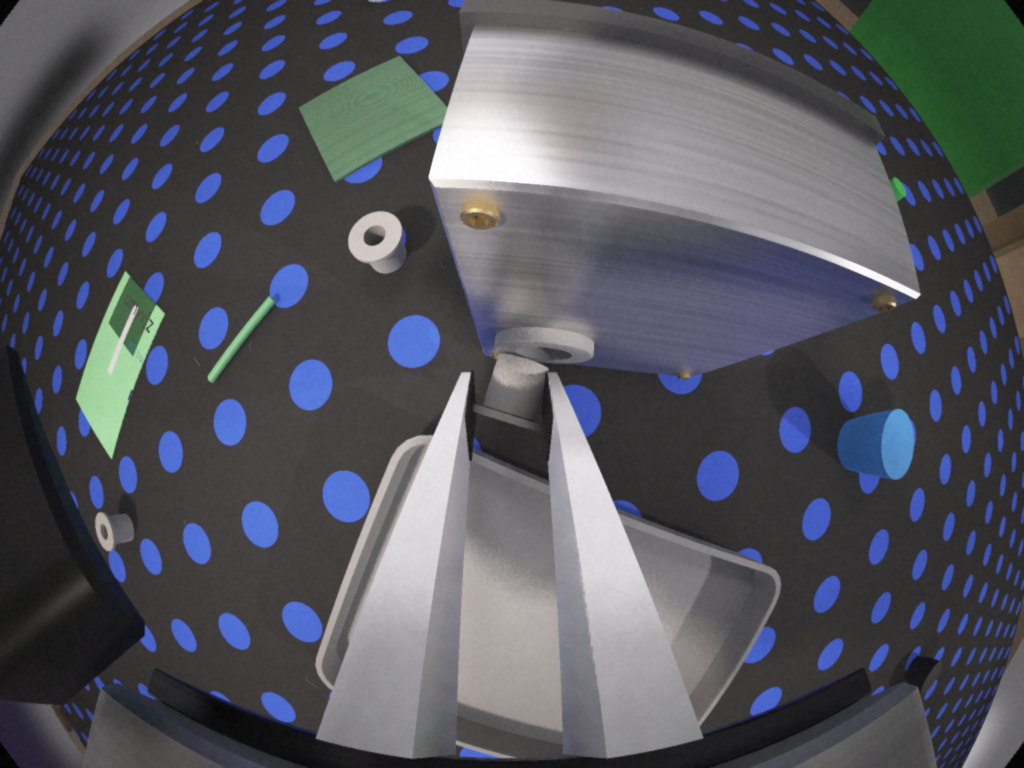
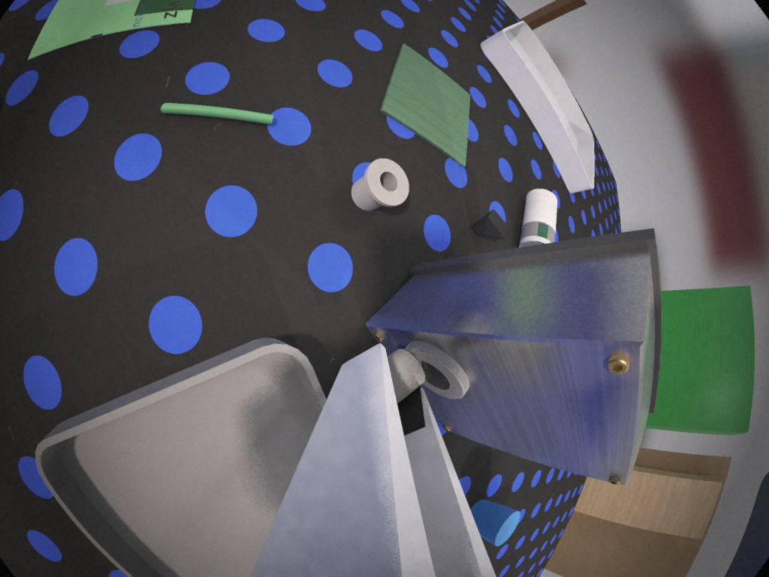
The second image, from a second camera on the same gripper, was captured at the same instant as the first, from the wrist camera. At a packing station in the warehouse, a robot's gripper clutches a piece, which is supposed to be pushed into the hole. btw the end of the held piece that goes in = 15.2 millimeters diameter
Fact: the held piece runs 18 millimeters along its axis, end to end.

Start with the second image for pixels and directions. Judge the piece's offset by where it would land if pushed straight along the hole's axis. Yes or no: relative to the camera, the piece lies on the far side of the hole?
Yes

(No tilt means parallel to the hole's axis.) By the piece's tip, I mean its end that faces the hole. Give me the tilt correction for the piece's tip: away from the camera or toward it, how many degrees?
Toward the camera, 6.0°

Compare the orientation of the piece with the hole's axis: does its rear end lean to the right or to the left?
Left

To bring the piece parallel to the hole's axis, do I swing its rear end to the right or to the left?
Right

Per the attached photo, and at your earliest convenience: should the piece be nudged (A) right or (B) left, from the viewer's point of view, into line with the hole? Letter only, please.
A

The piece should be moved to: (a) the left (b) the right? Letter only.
b
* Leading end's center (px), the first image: [523, 362]
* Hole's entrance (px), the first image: [543, 353]
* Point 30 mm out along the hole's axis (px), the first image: [533, 465]
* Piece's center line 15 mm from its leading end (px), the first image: [508, 412]
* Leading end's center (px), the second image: [409, 366]
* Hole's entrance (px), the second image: [431, 375]
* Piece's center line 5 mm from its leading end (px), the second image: [399, 374]
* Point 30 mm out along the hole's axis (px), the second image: [375, 441]
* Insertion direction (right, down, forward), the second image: [0.64, -0.61, 0.47]
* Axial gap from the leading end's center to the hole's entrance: 2 mm
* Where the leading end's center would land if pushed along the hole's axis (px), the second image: [412, 363]
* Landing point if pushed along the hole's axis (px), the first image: [524, 356]

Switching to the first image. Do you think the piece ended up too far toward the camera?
No
